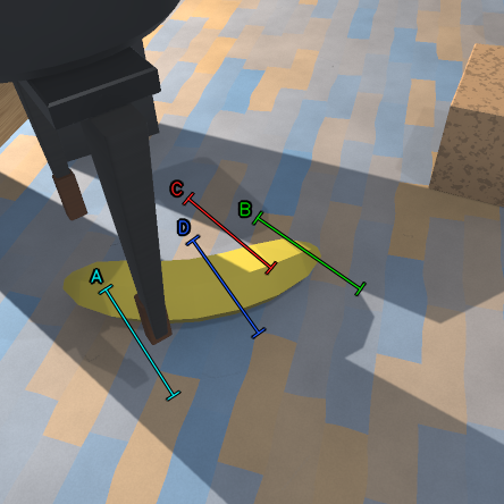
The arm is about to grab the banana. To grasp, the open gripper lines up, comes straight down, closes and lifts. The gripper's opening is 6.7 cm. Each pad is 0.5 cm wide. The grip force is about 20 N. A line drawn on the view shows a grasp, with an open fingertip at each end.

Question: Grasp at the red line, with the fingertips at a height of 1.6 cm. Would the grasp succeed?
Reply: No
